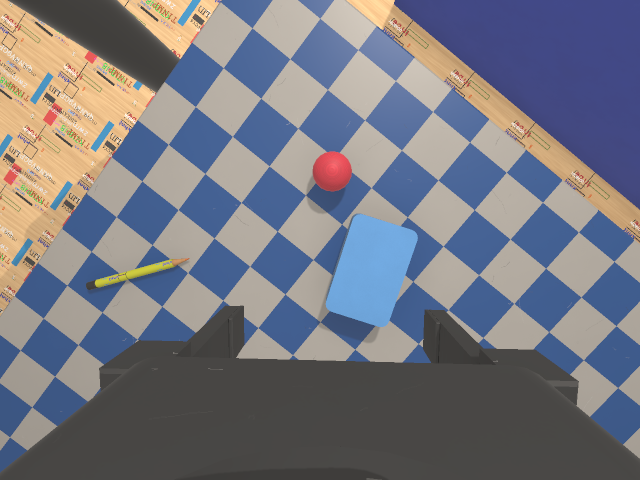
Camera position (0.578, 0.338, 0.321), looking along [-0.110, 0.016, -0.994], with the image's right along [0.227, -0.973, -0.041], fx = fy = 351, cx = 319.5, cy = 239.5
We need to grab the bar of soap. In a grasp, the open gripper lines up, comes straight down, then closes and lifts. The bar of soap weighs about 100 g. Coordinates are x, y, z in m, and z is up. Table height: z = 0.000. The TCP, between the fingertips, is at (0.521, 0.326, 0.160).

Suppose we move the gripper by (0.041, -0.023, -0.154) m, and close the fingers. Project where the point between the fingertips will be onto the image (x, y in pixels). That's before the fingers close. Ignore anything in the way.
(368, 230)

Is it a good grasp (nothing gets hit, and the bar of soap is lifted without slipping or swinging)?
Yes.
